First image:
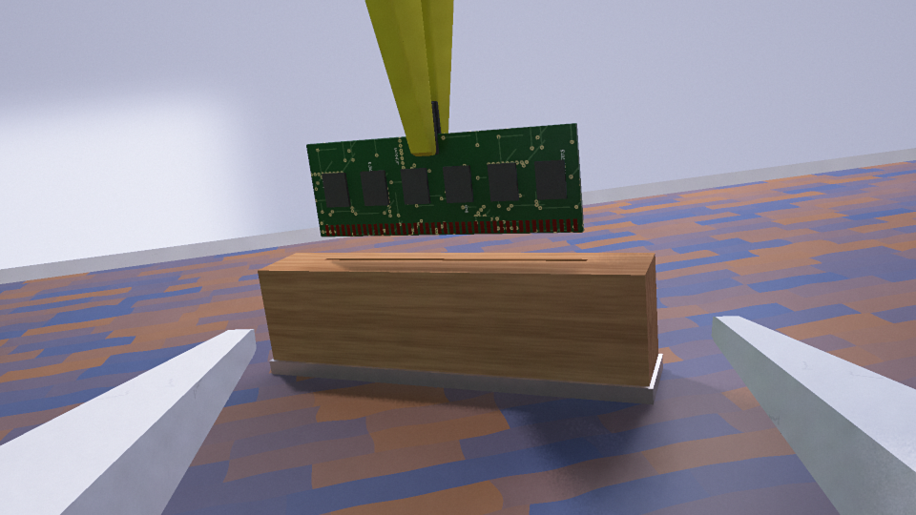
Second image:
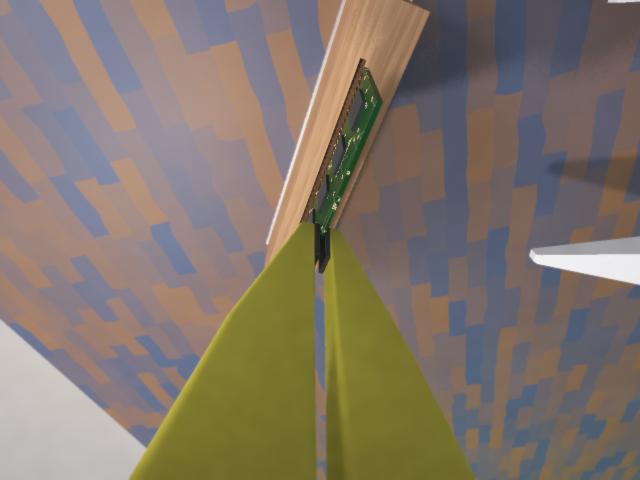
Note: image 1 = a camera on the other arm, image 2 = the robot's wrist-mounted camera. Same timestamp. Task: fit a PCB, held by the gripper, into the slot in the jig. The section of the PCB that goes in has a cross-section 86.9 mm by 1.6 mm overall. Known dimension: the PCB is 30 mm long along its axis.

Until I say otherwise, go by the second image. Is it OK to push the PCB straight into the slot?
Yes. It's lined up and straight, so push it straight in.

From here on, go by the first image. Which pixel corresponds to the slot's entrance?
(446, 259)

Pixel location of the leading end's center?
(442, 234)

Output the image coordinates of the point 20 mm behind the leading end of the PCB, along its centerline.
(435, 169)

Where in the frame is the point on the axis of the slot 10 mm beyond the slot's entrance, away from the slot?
(442, 228)

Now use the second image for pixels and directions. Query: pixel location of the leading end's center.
(319, 189)

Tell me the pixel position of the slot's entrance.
(319, 178)

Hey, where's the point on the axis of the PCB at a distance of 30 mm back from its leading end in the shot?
(320, 240)

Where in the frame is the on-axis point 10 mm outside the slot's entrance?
(319, 191)

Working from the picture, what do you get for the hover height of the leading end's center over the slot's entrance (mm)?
8.1 mm

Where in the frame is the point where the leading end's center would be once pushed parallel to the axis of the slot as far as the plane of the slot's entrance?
(319, 178)

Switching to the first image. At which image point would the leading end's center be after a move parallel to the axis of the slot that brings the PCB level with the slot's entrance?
(445, 259)
